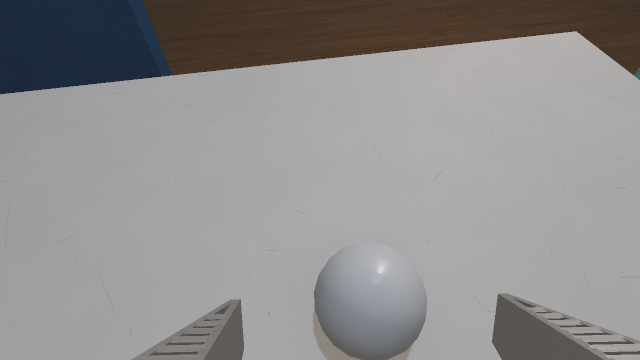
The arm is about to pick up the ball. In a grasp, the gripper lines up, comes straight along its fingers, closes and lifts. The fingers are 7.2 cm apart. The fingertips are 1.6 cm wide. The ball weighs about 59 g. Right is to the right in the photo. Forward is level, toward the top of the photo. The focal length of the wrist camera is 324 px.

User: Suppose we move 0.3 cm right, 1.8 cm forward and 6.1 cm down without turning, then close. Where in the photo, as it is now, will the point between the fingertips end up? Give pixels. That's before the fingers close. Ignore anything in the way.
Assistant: (356, 313)

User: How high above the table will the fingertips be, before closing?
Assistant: 4.1 cm

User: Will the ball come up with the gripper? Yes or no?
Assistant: No
